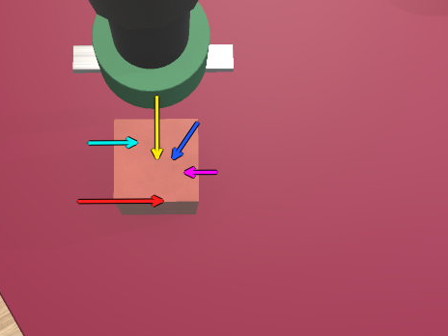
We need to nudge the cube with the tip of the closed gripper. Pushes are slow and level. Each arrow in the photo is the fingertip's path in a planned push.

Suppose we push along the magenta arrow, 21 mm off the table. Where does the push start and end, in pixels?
From (216, 172) to (186, 172)

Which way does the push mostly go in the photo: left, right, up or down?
left

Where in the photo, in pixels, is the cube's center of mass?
(157, 169)

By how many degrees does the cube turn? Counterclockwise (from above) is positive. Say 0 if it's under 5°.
0
